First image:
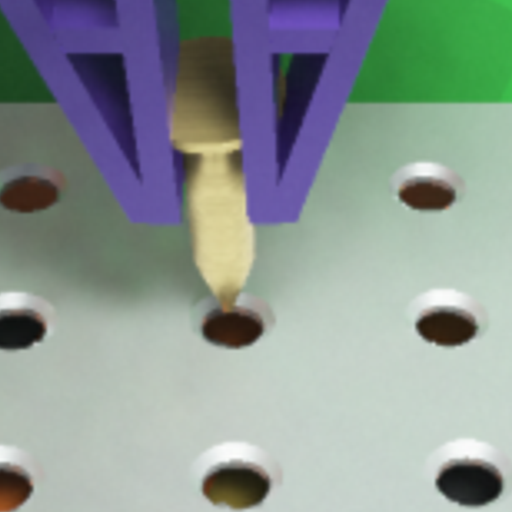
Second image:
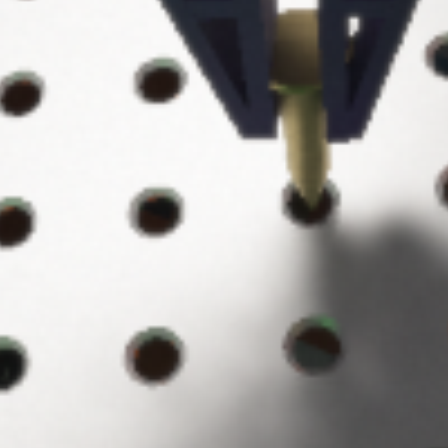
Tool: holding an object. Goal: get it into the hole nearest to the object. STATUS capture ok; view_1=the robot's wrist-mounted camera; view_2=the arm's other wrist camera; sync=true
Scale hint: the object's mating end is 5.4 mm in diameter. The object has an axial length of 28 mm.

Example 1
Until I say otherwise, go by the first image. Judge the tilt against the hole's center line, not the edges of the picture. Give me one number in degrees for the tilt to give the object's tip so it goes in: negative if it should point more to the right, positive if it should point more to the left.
+3°
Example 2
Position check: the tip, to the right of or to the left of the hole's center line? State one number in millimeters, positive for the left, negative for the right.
0.3
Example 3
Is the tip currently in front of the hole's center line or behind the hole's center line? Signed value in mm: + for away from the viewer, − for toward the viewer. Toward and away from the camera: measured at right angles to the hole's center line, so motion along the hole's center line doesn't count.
1.1
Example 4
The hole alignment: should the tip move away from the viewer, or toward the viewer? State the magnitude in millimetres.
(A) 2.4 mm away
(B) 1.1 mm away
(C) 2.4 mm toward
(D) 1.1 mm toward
D
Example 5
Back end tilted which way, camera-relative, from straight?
Toward the camera.
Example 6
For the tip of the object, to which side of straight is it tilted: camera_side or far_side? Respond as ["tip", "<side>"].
["tip", "far_side"]
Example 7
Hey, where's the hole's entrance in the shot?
(232, 319)
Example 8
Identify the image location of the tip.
(228, 309)
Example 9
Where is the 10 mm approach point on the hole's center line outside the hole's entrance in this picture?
(233, 231)
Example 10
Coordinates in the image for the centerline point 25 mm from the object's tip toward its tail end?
(212, 114)
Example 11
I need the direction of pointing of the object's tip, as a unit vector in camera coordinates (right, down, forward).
[0.00, 0.65, 0.76]
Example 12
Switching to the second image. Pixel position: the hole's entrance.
(309, 199)
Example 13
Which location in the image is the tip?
(312, 206)
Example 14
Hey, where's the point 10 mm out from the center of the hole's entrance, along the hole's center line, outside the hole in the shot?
(300, 160)
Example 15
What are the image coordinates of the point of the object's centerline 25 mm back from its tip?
(300, 64)
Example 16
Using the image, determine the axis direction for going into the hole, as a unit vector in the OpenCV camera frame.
[0.05, 0.49, 0.87]
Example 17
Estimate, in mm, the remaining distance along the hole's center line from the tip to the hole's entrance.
0.2 mm
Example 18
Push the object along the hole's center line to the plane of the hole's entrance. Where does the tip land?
(312, 207)
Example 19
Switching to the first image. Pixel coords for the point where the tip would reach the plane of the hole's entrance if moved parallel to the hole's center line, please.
(228, 311)
